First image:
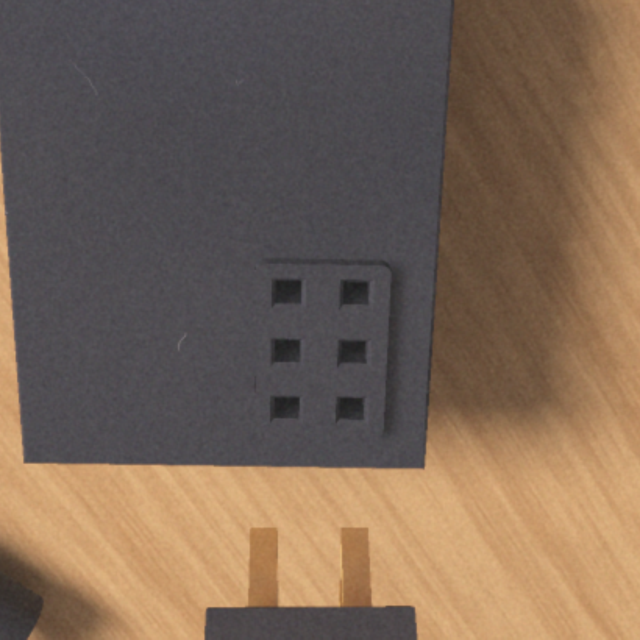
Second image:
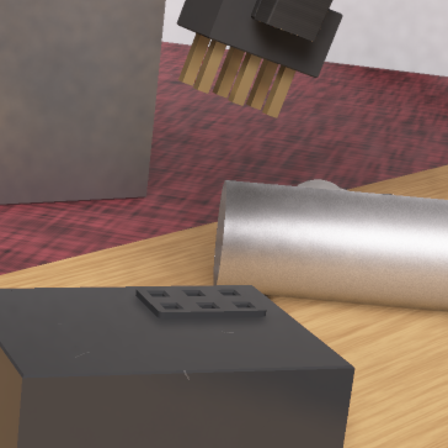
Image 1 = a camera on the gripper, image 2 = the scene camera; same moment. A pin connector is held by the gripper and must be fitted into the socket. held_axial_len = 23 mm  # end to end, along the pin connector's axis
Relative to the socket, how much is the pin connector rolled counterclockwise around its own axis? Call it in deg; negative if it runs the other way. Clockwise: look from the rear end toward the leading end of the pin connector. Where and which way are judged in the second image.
+1
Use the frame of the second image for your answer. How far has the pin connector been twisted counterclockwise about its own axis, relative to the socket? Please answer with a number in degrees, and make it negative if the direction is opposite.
+1
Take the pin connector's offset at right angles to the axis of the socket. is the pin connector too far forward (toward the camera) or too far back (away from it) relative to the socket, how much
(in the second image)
too far forward, 1 mm
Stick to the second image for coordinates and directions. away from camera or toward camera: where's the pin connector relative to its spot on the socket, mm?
toward camera, 1 mm
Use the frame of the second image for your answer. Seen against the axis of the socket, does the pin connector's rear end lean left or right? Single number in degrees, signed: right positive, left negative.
+15
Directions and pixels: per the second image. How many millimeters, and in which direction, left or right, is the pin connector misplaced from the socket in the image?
1 mm, right
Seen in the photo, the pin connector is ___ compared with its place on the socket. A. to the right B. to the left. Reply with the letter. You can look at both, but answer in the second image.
A
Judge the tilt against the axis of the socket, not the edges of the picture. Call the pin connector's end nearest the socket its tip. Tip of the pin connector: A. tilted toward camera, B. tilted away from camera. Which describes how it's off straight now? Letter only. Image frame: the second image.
A
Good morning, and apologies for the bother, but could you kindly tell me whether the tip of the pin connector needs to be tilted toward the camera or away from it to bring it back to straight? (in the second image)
Away
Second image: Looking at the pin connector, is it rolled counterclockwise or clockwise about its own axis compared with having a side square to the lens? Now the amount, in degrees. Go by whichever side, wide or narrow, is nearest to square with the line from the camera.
counterclockwise, 26°
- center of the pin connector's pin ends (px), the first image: [308, 587]
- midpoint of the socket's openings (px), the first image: [321, 353]
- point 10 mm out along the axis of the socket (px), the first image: [322, 398]
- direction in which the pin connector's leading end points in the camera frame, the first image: [-0.01, -0.65, 0.76]
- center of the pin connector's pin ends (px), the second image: [227, 99]
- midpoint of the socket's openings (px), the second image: [200, 299]
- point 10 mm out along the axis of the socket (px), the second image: [206, 253]
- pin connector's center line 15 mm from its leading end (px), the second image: [255, 26]
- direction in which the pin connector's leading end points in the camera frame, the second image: [-0.34, 0.91, 0.23]
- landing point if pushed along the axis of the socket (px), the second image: [204, 301]
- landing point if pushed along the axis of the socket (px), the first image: [307, 354]
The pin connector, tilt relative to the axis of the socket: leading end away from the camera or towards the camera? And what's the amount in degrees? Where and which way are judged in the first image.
towards, 17°
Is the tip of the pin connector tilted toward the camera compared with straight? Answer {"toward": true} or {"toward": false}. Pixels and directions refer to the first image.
{"toward": true}
